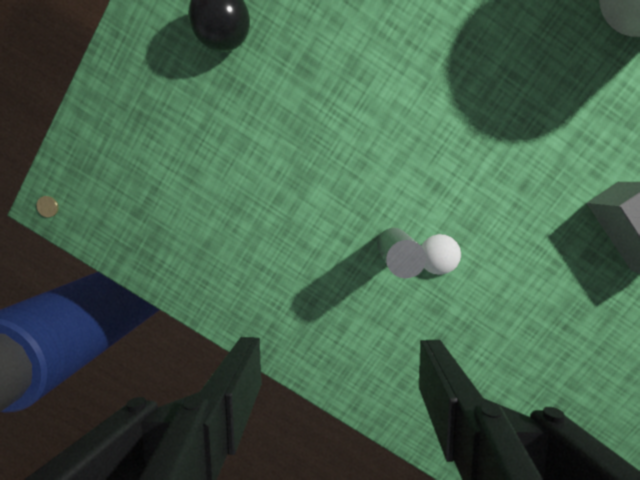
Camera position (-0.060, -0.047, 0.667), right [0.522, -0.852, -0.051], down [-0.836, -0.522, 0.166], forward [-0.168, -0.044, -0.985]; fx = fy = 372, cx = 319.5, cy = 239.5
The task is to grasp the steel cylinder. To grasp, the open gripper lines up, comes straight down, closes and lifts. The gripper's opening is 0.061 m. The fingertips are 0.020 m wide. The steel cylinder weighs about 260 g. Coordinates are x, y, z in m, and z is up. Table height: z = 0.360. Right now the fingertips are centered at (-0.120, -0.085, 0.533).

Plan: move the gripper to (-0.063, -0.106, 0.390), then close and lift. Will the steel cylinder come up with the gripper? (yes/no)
no

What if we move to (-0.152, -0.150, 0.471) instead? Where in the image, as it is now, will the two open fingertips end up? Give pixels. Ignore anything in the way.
(351, 409) and (459, 412)

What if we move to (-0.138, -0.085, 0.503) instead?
(254, 361) and (382, 363)
